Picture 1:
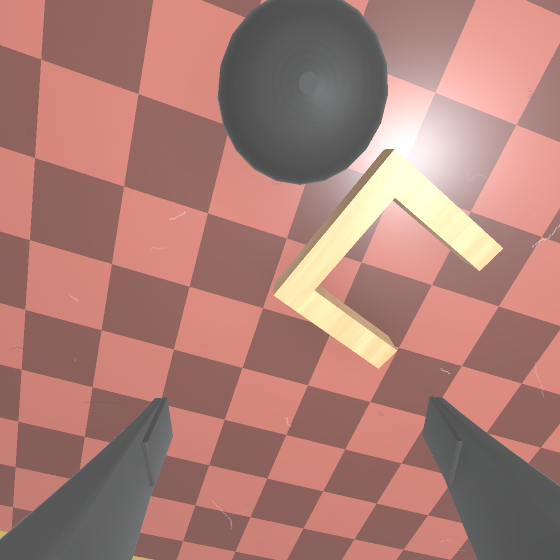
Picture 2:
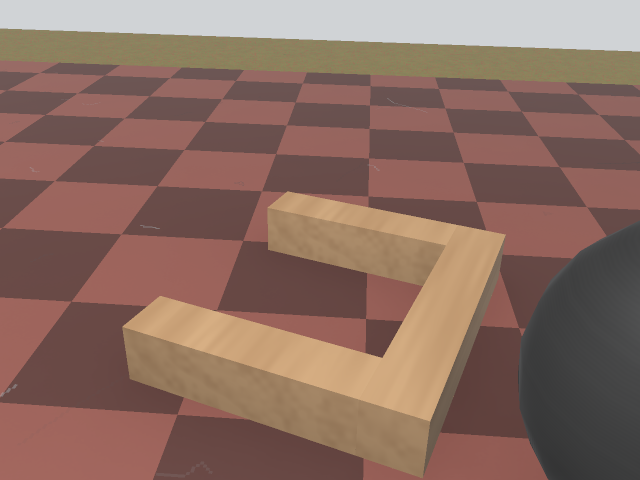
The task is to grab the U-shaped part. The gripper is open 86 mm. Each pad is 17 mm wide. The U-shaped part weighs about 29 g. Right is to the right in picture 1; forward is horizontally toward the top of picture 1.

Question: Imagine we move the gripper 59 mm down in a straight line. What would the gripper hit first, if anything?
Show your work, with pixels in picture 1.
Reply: Path of the gripper's tip: (298, 416) to (291, 329)
Height above the table: 85 mm to 26 mm
Nothing is in the way.
Answer: Nothing
